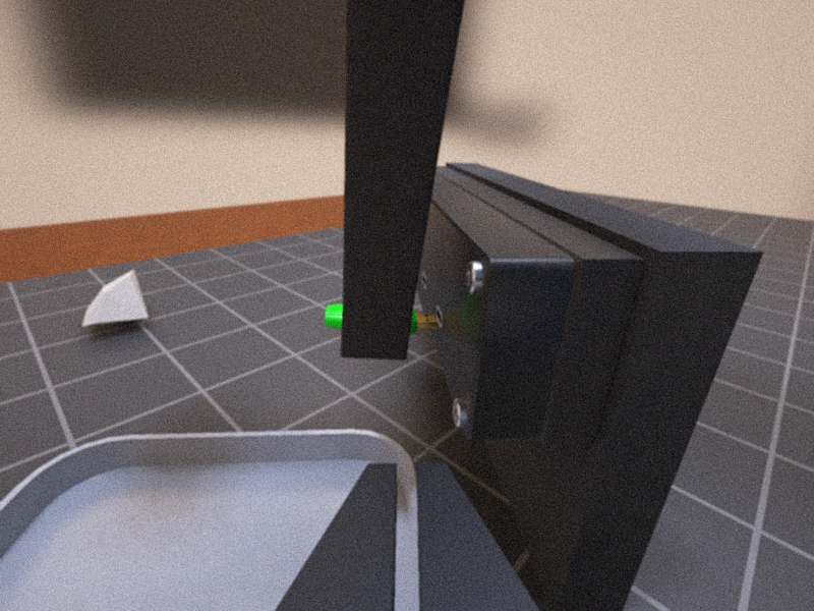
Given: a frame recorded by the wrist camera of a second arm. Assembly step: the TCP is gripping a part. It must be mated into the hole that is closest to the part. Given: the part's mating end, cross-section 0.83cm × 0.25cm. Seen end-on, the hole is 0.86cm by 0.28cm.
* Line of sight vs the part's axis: 78.6 degrees
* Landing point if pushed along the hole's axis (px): [440, 322]
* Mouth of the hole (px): [439, 316]
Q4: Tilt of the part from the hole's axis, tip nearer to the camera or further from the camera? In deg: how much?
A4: 1.3 degrees further
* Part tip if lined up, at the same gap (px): [435, 316]
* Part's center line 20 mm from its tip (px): [374, 318]
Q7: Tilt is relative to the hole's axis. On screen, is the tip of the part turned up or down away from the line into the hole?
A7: down
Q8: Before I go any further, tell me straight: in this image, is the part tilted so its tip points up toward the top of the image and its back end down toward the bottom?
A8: No
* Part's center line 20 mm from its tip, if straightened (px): [374, 322]
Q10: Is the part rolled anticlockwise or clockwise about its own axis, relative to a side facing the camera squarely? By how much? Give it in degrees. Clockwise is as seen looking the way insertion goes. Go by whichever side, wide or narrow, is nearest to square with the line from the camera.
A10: 23.5 degrees clockwise
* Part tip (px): [436, 322]
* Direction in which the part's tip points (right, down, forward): [0.99, 0.06, 0.12]
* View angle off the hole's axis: 79.5 degrees
